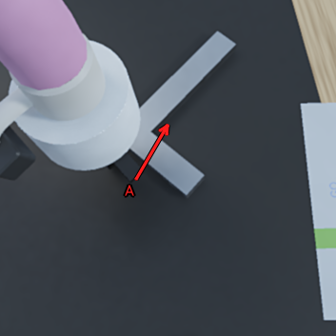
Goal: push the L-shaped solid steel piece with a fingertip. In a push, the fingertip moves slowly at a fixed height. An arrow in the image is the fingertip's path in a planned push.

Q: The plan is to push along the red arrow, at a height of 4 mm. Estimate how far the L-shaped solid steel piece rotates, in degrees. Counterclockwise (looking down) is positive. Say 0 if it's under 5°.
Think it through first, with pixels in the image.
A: The push goes from (136, 178) to (167, 125).
In the image, it goes mostly up.
The center of mass is at (175, 112).
The push's line passes through the center of mass.
Pushing up, through the center of mass, slides it with almost no turn.
Answer: 0
